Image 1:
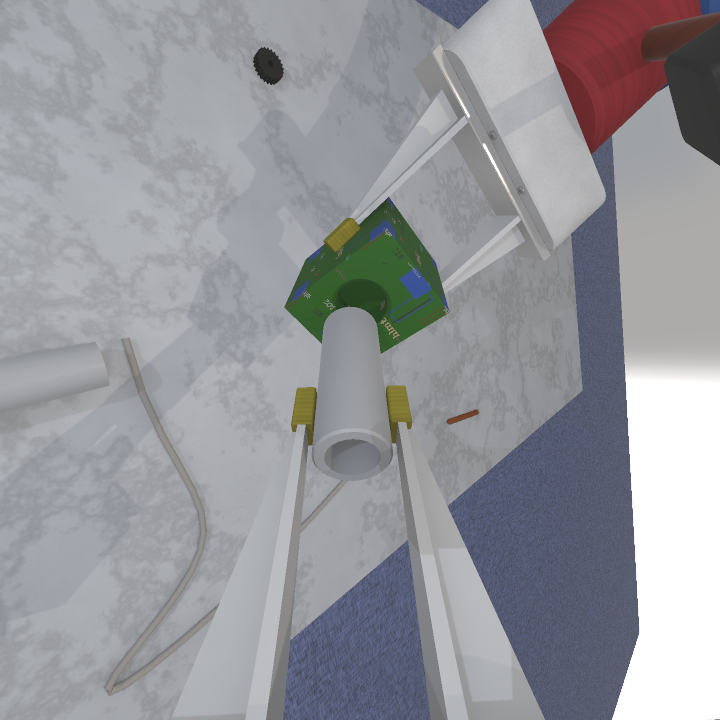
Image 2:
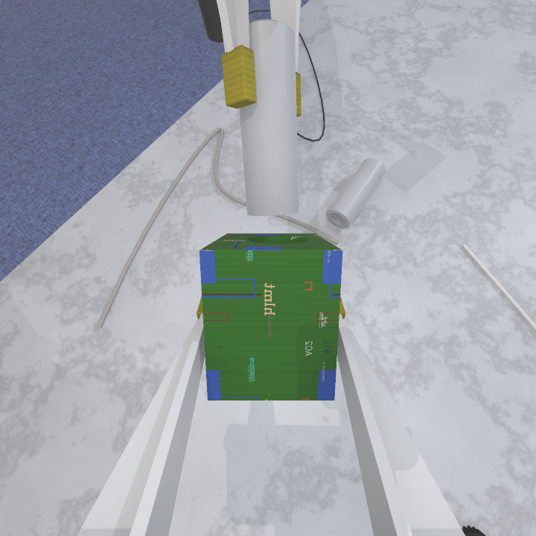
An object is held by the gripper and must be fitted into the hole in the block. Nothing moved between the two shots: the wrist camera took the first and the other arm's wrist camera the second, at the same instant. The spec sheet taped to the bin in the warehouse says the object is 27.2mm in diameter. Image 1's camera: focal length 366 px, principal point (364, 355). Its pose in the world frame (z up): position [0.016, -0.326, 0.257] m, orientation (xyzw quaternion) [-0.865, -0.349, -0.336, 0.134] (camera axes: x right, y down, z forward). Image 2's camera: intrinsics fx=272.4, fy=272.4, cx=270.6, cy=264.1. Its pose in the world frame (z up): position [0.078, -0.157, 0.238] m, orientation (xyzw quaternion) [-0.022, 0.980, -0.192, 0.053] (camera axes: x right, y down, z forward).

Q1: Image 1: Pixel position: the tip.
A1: (350, 330)

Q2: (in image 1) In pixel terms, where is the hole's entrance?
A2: (361, 306)

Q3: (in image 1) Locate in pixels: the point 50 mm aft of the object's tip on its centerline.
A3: (351, 399)

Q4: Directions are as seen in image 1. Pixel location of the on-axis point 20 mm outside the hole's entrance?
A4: (358, 327)

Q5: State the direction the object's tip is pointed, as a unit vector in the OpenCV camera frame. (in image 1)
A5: [-0.04, -0.60, 0.80]

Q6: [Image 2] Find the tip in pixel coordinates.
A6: (273, 213)

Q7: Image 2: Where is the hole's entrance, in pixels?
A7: (277, 239)

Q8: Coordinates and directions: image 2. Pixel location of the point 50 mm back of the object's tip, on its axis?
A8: (267, 106)

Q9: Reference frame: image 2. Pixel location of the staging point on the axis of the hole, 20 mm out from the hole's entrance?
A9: (277, 198)

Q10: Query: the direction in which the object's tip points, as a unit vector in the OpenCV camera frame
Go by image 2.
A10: [0.05, 0.96, 0.27]

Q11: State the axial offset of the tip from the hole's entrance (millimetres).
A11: 12.9 mm

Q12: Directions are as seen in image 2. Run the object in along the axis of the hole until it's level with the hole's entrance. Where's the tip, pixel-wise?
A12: (273, 237)

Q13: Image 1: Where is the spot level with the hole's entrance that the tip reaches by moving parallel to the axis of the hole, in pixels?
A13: (352, 317)

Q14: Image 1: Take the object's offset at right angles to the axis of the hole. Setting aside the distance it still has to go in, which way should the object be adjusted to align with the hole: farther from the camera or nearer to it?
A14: Nearer

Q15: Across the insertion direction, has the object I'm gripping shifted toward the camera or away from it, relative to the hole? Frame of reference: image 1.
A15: It has shifted away from the camera.

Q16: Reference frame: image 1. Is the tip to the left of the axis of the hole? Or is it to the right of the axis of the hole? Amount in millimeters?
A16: Left, 3.9 mm

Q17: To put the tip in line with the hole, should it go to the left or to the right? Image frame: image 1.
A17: Right

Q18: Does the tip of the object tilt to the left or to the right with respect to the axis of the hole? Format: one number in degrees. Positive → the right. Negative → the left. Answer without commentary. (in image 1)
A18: -5

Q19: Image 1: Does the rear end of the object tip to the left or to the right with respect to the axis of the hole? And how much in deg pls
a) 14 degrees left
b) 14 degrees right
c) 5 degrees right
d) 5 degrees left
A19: c
